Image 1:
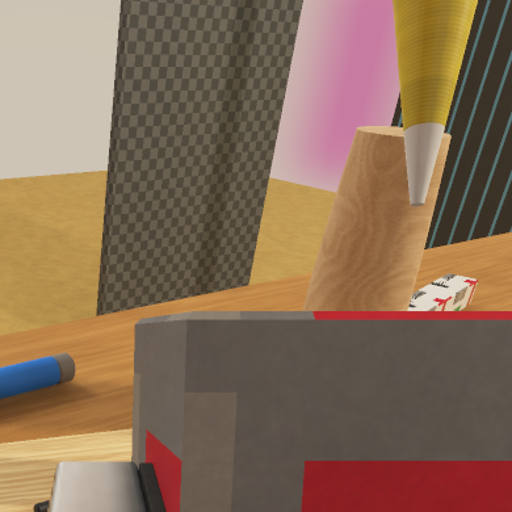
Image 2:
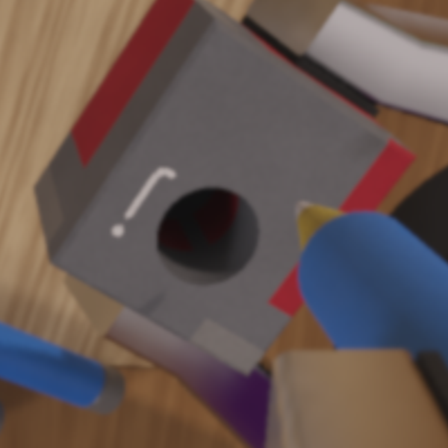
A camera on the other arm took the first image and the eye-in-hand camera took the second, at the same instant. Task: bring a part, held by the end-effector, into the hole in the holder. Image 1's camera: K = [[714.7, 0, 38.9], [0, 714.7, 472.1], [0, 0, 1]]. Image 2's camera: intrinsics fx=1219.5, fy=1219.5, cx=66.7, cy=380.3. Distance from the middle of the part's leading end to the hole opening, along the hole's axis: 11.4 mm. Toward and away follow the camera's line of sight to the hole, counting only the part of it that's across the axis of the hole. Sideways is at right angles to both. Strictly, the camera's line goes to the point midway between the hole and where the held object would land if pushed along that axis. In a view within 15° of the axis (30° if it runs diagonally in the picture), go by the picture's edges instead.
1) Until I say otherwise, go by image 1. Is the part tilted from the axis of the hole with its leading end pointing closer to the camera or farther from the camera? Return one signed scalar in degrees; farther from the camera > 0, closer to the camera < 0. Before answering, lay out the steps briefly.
Leading end at x=417, y=204
10 mm back along its center line: x=425, y=107
If it were straight, that would be at x=426, y=102
The difference has a component of 4.2 px farther from the camera
At about 2.97 px/mm, that's 4.2 / 2.97 = 1.4 mm
Its back end leans asin(1.4 / 10) = 8° that way, so its leading end points closer to the camera
=> -8
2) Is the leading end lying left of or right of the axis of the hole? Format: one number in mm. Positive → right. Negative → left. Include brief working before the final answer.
Leading end at x=417, y=204, hole at x=285, y=315
Gap along the axis ≈ 11.4 mm
Pushed straight in, it lands at x=406, y=315
Its miss has a component of 120.6 px right
Scale that way ≈ 9.79 px/mm
Offset = 120.6 / 9.79 = 12.3 mm
=> +12.3
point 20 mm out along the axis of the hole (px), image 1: x=298, y=125
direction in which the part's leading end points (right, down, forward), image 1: [-0.06, 1.00, 0.06]
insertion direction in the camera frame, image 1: [0.00, 0.98, 0.19]
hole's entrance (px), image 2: x=207, y=237
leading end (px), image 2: x=300, y=206
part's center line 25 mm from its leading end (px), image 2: x=345, y=256
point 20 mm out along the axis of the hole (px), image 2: x=239, y=294
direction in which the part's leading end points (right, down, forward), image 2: [-0.02, -0.36, 0.93]
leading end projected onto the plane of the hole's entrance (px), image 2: x=278, y=178
